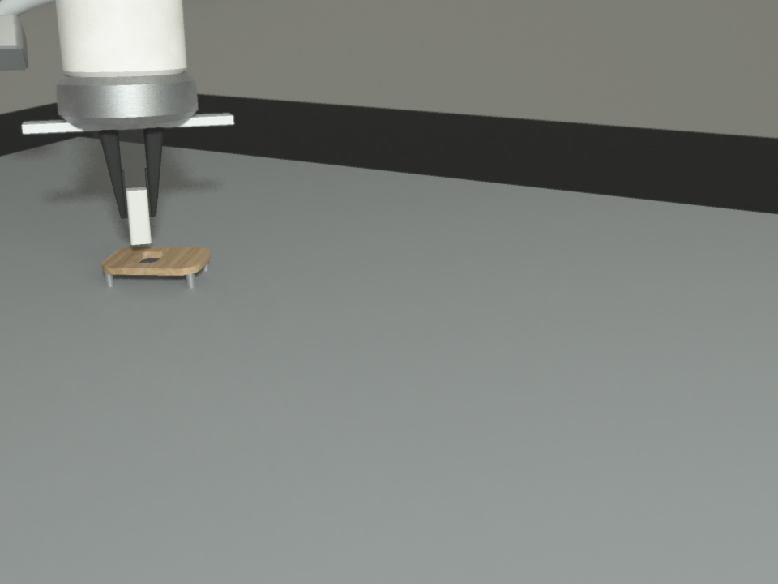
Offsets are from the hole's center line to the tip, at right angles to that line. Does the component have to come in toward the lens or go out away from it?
in
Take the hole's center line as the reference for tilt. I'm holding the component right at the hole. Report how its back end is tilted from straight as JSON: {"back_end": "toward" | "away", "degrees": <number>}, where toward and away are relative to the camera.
{"back_end": "away", "degrees": 9}
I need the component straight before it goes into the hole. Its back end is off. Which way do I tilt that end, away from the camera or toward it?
Toward the camera.
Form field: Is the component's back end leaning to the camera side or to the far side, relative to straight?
The back end leans 9° to the far side.
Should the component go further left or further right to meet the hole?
right
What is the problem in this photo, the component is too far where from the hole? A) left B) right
A
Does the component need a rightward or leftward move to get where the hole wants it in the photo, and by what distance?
Rightward, 4.2 mm
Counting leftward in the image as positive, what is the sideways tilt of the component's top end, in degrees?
-2°
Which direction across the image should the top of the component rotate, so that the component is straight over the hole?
Left
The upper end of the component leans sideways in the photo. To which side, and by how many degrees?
Right, 2°
